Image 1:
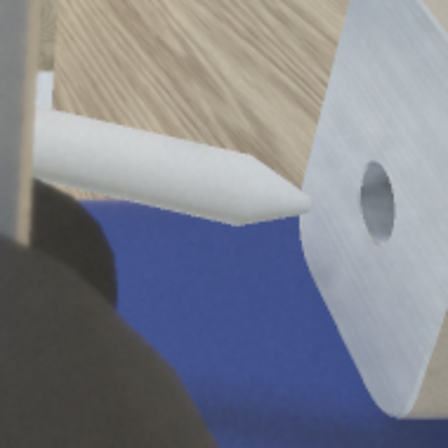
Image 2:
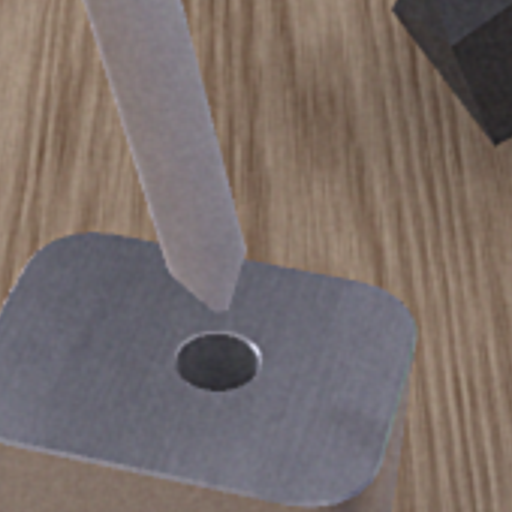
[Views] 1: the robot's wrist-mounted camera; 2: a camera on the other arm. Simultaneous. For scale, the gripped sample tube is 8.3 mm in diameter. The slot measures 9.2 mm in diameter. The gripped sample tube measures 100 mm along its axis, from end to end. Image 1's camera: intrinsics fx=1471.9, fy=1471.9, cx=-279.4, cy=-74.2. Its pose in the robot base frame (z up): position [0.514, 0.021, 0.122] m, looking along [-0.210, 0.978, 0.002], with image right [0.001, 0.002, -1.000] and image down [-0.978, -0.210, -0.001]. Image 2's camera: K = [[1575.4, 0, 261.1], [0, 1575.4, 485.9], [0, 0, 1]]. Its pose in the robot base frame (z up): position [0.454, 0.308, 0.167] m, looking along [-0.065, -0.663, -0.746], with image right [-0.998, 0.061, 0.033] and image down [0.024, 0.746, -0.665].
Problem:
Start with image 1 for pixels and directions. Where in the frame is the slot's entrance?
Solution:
[375, 203]
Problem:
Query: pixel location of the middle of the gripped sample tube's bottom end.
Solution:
[306, 204]
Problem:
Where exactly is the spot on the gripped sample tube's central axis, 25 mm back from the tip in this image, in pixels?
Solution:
[95, 156]
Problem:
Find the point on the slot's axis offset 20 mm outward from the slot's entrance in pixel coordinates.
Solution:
[202, 202]
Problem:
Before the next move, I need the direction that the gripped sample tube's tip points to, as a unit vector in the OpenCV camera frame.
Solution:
[0.97, 0.22, -0.02]
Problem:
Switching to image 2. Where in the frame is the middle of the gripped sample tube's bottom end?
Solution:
[220, 305]
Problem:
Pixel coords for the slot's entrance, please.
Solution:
[217, 360]
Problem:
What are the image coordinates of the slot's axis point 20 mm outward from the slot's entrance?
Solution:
[220, 217]
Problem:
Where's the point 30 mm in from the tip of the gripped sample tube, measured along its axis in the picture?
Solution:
[155, 81]
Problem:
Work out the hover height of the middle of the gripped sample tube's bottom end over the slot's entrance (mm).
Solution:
8 mm
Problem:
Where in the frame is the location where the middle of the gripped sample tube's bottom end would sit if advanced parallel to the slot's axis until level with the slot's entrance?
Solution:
[219, 359]
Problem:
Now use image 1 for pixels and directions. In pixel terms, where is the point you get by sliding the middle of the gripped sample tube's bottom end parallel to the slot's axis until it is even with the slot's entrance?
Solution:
[376, 205]
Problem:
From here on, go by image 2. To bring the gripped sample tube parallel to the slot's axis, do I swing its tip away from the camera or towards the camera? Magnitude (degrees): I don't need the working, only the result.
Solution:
Towards, 4.4 deg
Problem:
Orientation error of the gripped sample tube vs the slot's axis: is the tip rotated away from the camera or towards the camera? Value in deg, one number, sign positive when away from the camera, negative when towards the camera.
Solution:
4.4
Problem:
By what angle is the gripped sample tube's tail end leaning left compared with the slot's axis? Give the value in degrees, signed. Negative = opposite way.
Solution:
12.1
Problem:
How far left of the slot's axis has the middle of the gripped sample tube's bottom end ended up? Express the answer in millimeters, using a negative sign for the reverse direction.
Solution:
0
